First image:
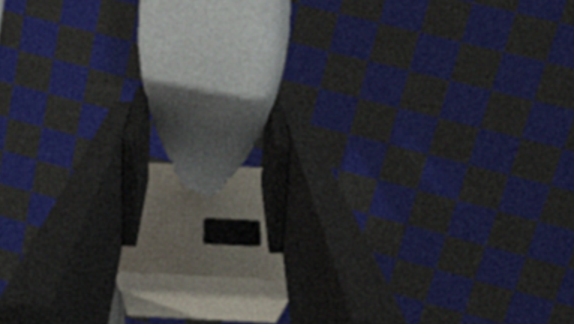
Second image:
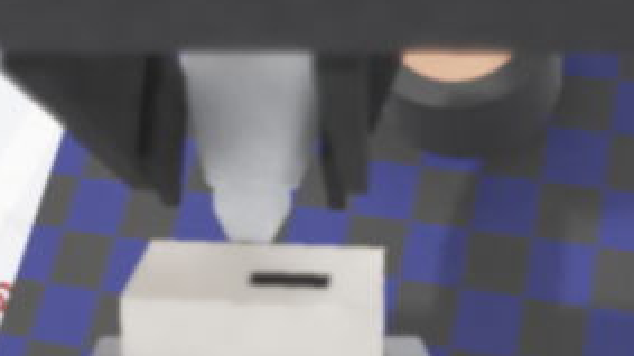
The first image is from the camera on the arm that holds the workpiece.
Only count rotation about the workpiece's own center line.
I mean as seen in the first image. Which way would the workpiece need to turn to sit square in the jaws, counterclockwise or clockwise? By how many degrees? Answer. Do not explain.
Counterclockwise, 22°
